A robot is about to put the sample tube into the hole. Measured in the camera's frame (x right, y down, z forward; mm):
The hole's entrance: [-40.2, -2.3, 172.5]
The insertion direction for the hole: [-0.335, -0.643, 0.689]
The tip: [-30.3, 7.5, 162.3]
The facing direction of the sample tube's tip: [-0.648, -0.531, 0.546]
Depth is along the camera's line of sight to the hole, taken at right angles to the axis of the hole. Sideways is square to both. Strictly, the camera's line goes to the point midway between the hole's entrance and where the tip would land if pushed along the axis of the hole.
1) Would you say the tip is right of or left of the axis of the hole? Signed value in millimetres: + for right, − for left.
+4.6

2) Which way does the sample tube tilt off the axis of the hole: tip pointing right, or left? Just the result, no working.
Left

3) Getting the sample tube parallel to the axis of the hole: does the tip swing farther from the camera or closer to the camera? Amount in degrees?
2 degrees farther
